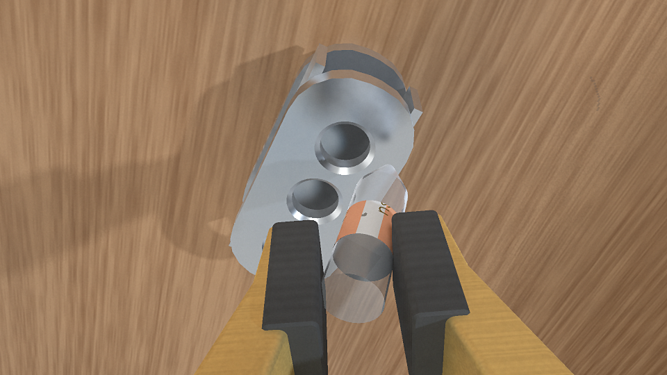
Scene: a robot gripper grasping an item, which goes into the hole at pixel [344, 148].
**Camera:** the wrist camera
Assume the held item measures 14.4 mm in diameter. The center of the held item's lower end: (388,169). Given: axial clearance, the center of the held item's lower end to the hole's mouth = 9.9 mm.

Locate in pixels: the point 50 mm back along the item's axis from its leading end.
(353,291)
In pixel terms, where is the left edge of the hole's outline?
(319,149)
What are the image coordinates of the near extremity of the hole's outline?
(343,126)
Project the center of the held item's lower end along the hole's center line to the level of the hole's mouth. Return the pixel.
(386,152)
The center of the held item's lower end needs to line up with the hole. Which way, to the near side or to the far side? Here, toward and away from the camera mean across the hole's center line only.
near side
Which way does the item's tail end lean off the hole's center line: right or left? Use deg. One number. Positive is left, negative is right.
12
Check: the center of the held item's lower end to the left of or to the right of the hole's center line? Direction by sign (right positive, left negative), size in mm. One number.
12.7
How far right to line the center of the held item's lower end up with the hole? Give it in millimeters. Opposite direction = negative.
-12.7
